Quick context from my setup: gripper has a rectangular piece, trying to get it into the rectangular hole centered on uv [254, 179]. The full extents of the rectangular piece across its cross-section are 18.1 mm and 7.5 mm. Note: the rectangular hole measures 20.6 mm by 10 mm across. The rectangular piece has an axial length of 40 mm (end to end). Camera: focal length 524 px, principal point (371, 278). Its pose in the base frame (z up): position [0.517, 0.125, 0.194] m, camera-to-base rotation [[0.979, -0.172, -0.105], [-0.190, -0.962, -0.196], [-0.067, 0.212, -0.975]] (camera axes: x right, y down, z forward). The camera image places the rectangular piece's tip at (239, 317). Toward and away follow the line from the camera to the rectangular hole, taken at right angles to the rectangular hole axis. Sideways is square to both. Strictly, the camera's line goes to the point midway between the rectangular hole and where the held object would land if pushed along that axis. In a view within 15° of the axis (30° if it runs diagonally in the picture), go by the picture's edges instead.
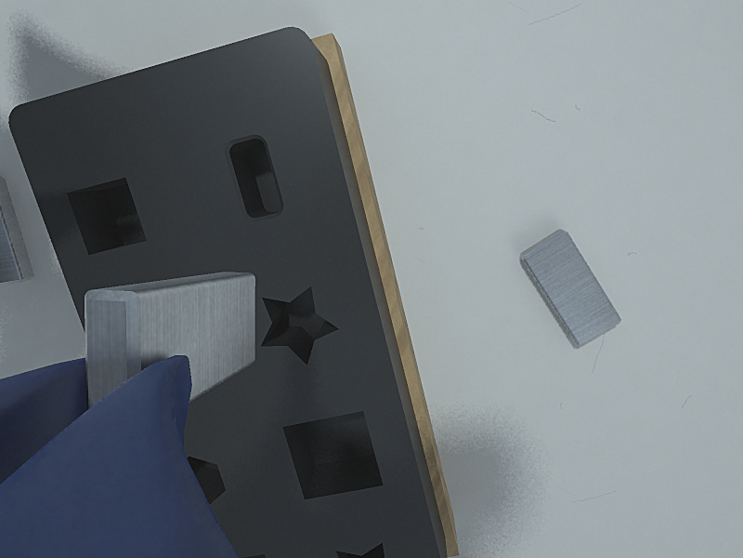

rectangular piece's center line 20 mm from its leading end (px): (189, 335)
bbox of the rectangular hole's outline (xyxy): [225, 136, 282, 220]
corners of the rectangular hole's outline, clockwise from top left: (225, 145), (261, 136), (282, 211), (247, 220)
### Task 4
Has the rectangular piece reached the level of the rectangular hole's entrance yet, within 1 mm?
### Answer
no
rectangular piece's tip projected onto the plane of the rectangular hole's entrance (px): (288, 272)
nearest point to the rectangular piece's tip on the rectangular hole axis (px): (186, 185)
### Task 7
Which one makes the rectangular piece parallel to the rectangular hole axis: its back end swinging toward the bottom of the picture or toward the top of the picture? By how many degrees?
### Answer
9 degrees down
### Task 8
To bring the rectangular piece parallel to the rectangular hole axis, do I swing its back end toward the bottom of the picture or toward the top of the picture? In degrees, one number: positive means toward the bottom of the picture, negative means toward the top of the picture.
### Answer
+9
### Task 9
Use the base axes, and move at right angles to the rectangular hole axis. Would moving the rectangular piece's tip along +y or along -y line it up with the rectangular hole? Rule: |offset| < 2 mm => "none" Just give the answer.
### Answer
+y
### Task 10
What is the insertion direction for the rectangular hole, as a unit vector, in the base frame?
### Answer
[0.00, 0.00, -1.00]
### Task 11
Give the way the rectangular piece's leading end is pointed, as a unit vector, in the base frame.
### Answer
[0.06, -0.15, -0.99]
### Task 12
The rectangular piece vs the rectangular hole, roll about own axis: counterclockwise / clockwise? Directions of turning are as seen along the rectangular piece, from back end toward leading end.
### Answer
clockwise
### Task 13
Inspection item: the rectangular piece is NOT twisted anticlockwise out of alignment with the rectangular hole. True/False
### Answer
True
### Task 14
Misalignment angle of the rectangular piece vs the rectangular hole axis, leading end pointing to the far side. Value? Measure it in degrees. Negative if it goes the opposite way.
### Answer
-1
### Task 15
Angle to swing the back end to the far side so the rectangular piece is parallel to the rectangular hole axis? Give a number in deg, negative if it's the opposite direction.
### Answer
-1
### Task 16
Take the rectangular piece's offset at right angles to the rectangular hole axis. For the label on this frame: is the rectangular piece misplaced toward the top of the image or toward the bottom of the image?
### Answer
Bottom
